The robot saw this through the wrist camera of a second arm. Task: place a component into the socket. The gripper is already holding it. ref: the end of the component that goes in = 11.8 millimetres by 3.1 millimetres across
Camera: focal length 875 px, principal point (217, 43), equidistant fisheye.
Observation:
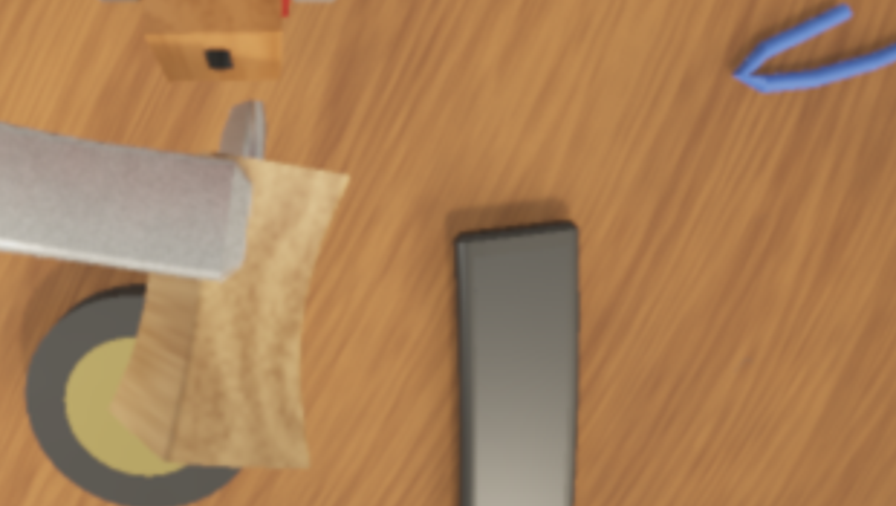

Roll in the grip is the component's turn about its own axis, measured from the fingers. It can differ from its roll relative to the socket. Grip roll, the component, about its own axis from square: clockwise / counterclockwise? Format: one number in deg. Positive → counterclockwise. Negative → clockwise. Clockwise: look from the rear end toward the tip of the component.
-23.4
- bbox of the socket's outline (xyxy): [203, 47, 233, 70]
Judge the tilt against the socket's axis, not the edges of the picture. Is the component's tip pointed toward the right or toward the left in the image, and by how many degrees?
Toward the right, 8.1°
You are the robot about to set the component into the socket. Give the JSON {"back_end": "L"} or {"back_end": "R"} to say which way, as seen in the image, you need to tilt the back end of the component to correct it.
{"back_end": "R"}
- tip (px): (247, 104)
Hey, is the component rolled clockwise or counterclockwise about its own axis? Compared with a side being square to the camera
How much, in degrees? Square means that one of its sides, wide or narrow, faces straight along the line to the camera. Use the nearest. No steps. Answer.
20.3° clockwise
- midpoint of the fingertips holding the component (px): (251, 233)
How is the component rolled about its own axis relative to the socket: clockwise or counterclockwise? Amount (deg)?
23.3° clockwise
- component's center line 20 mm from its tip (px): (227, 252)
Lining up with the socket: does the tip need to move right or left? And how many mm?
3.8 mm left
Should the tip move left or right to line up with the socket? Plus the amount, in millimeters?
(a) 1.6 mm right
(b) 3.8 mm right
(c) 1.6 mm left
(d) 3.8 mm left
d
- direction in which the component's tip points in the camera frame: [0.14, -0.96, 0.25]
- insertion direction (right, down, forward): [0.00, -0.96, 0.26]
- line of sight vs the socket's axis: 75.7°
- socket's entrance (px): (219, 59)
